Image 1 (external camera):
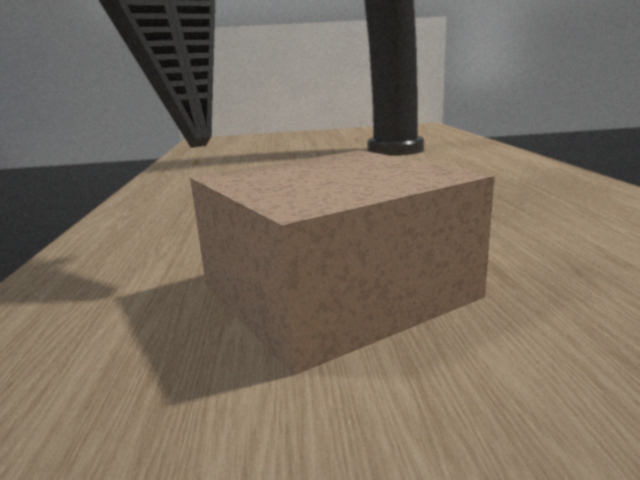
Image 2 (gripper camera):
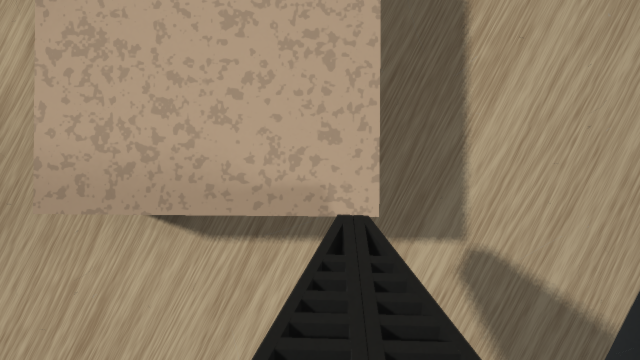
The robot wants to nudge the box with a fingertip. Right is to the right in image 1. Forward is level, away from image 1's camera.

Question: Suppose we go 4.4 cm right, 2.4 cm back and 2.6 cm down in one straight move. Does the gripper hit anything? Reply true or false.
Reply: true
